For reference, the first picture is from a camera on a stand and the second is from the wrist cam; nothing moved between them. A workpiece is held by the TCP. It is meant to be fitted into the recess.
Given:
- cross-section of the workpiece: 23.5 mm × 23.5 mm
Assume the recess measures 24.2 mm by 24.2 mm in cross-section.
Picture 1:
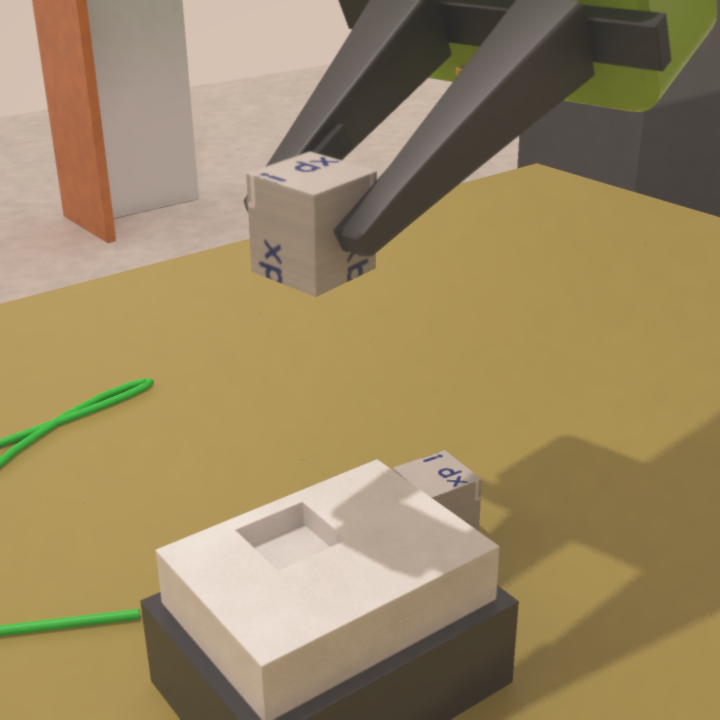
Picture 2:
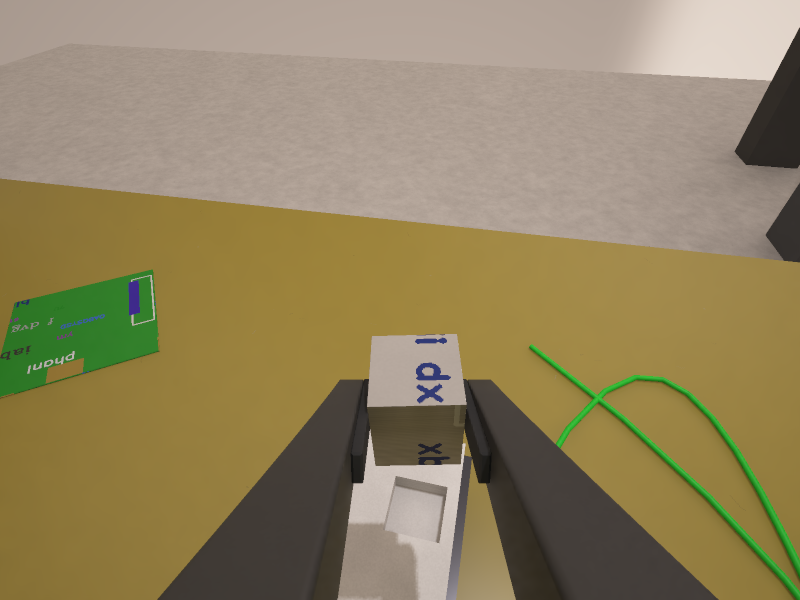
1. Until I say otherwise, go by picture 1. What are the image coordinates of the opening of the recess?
(290, 534)
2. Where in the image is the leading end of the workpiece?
(313, 270)
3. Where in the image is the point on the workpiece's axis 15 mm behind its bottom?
(312, 217)
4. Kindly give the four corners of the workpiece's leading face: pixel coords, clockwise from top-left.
(251, 271), (311, 245), (375, 268), (315, 297)
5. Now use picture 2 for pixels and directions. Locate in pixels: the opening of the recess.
(416, 507)
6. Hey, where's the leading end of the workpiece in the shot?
(416, 428)
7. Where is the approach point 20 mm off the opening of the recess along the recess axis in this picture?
(417, 486)
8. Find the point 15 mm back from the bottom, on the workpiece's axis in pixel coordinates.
(416, 397)
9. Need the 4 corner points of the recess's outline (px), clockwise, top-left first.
(395, 475), (447, 487), (439, 543), (382, 529)
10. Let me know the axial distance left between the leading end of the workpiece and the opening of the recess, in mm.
81.4
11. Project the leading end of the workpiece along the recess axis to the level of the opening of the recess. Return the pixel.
(411, 534)
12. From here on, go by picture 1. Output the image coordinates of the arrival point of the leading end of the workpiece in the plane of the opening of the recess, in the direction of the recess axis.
(321, 520)
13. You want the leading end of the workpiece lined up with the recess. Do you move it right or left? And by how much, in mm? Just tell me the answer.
9.4 mm left
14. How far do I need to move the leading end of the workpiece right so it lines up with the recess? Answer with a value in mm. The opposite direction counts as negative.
-9.4
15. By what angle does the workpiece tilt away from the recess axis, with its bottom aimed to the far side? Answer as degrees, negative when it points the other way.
2
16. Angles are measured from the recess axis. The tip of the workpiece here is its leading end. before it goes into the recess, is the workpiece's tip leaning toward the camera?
no
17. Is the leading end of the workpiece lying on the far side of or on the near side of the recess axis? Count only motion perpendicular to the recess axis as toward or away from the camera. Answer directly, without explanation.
Far side
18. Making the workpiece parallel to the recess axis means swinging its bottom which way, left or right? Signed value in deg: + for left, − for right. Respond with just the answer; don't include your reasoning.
-1
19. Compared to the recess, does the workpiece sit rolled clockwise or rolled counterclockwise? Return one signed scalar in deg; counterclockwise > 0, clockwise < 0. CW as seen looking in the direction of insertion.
13
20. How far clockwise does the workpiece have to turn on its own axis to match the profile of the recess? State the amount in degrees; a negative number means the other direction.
13
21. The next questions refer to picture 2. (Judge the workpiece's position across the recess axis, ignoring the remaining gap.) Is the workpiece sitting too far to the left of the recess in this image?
Yes
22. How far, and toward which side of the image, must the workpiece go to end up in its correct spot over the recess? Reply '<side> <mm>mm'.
right 1.3mm
